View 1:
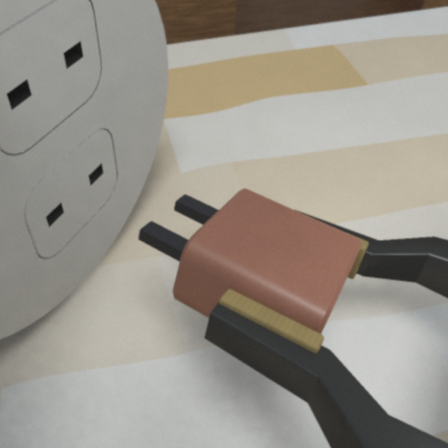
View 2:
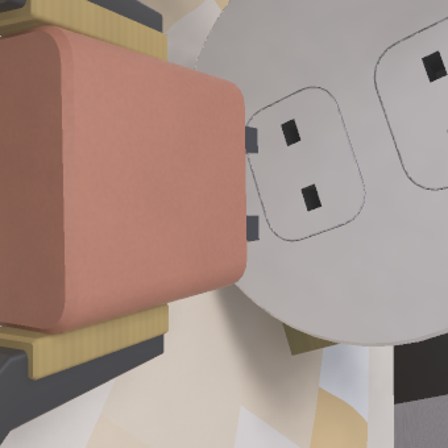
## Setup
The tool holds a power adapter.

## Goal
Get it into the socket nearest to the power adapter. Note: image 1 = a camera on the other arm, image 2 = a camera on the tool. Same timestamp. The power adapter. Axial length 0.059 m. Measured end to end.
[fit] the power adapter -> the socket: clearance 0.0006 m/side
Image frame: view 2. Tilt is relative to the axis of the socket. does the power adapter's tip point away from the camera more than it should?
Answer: no

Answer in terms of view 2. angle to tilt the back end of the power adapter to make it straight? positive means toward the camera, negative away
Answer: +2°

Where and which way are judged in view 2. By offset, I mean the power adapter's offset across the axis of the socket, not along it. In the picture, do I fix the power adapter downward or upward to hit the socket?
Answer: Fix it upward in the picture.

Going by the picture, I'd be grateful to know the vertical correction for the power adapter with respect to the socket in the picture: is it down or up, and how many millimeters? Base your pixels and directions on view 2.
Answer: Up, 7 mm

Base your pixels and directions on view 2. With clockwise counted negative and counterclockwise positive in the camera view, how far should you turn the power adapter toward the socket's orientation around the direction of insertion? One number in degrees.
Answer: +19°

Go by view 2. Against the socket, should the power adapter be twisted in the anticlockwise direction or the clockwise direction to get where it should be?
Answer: anticlockwise

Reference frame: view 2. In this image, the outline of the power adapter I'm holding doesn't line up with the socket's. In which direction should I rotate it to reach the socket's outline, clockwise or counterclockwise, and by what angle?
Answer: Counterclockwise, 19°.

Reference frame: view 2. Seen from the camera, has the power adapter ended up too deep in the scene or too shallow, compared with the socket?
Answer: Too shallow
